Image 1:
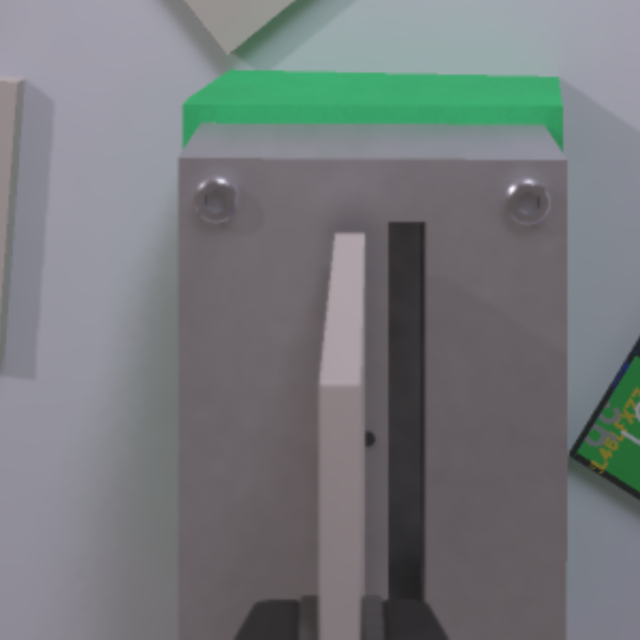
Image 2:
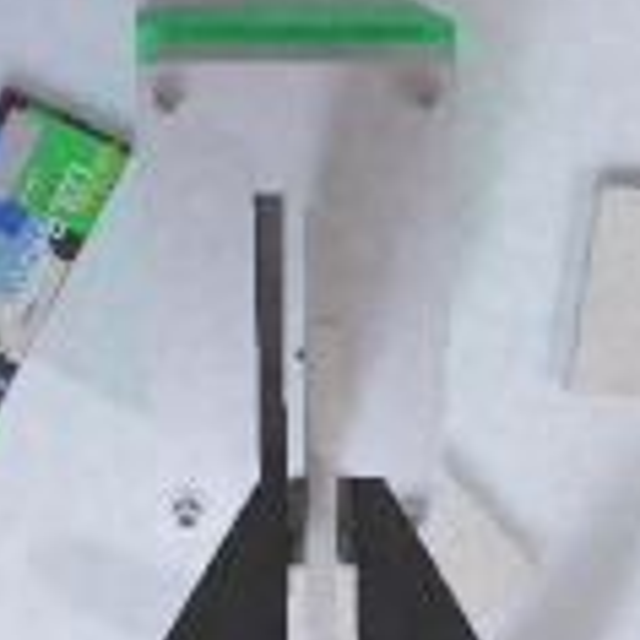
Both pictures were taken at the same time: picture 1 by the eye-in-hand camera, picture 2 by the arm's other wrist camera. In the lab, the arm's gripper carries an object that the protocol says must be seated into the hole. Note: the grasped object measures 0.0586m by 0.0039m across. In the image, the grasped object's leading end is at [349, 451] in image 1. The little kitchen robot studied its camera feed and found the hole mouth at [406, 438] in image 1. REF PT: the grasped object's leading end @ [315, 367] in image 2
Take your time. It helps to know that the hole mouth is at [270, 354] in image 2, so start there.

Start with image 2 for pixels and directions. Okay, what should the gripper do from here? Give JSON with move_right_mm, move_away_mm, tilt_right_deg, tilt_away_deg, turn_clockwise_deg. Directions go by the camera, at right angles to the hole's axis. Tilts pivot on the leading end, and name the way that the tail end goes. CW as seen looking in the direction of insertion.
{"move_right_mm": -7.8, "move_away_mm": -0.3, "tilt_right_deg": 0, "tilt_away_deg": 0, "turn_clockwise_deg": 0}

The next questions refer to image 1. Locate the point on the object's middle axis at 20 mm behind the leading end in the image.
[346, 523]

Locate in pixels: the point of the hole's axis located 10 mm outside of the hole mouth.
[408, 471]

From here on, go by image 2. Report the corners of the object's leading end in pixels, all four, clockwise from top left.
[303, 205], [326, 204], [326, 512], [304, 512]

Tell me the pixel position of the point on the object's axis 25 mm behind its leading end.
[318, 432]

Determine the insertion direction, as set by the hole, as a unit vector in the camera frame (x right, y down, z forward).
[-0.02, -0.32, 0.95]

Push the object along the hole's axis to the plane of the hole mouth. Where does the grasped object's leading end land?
[314, 355]

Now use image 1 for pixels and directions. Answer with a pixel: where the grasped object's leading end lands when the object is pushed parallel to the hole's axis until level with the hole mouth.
[350, 435]

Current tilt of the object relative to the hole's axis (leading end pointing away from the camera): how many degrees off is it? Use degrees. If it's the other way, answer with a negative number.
0
